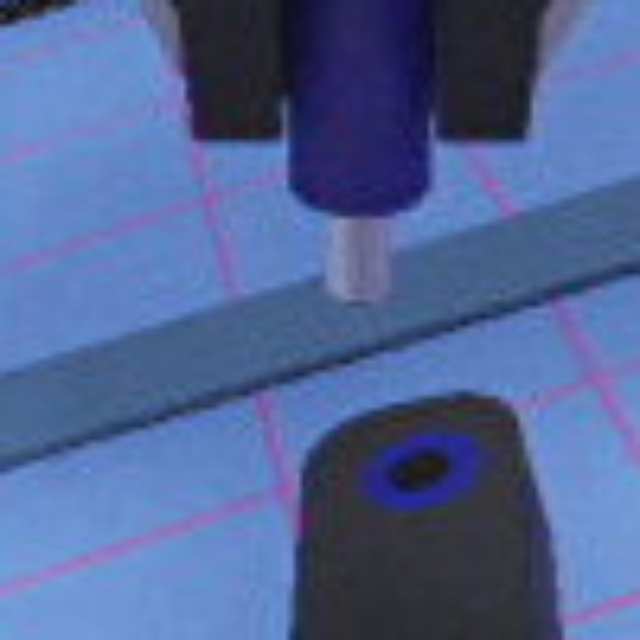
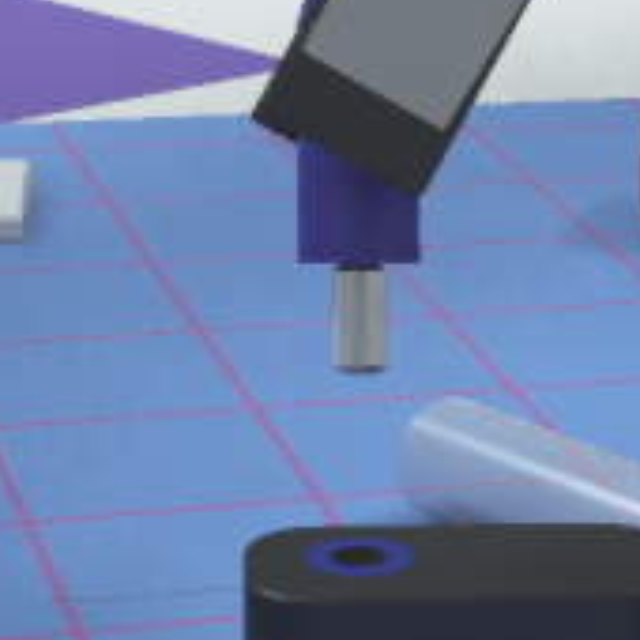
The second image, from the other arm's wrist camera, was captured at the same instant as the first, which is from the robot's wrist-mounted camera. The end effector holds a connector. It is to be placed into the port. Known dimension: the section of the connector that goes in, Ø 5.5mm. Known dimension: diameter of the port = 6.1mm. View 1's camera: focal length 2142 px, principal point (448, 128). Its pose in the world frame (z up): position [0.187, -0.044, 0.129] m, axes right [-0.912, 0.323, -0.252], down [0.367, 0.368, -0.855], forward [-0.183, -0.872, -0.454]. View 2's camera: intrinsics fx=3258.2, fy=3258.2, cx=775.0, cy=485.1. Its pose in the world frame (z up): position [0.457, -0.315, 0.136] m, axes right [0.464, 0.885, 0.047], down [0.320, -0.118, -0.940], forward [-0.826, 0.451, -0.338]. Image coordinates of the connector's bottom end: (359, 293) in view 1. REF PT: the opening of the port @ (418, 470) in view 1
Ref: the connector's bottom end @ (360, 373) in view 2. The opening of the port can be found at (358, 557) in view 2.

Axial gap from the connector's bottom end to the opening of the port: 0.0197 m
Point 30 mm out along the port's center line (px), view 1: (326, 193)

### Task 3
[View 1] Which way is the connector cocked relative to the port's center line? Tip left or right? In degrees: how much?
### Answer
Left, 16°

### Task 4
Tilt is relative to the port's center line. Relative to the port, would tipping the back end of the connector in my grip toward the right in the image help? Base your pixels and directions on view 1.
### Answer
No
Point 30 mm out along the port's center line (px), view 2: (360, 274)
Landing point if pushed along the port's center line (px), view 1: (418, 471)
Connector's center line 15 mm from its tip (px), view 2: (359, 223)
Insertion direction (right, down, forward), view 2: [-0.05, 0.94, 0.34]
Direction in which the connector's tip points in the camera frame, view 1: [-0.02, 0.89, 0.46]
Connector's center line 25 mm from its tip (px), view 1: (360, 32)
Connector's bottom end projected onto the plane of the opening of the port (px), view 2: (359, 557)
